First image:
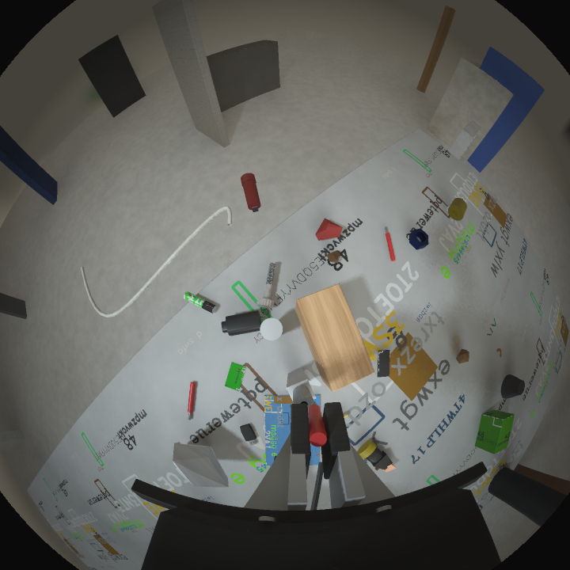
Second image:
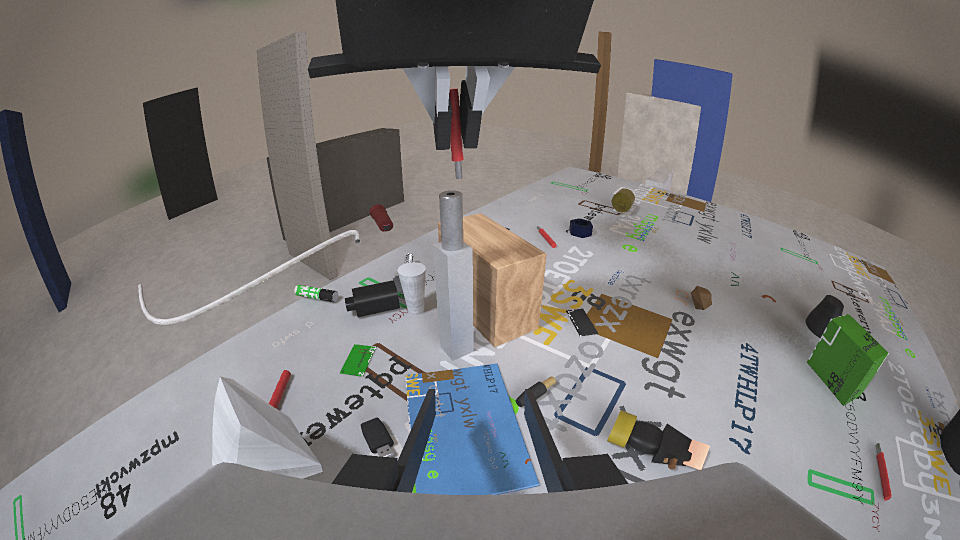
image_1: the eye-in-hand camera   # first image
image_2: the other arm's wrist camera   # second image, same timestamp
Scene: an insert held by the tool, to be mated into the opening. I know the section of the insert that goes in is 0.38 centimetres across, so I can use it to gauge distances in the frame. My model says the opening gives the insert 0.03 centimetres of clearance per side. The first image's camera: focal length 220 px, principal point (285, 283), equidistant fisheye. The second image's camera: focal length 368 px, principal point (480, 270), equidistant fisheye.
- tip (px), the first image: (313, 405)
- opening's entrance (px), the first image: (303, 404)
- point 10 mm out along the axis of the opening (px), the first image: (304, 409)
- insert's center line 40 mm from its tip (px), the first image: (317, 430)
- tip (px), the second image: (459, 178)
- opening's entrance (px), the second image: (450, 193)
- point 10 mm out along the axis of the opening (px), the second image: (450, 176)
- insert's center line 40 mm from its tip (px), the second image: (453, 107)
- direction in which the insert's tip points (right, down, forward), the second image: [0.06, 0.86, 0.51]
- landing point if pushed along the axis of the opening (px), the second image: (459, 192)
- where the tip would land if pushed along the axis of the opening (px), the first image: (312, 401)

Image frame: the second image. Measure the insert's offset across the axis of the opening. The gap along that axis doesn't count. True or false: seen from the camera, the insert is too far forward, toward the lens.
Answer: False

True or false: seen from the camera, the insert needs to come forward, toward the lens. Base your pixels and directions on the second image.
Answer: True

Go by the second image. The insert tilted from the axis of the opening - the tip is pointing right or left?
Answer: right

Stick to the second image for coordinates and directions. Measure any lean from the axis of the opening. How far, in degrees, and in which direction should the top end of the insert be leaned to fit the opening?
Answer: 4° to the right

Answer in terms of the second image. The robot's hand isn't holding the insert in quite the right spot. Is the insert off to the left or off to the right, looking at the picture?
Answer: It's off to the right.

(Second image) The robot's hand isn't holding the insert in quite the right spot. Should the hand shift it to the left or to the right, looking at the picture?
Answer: It should shift it to the left.
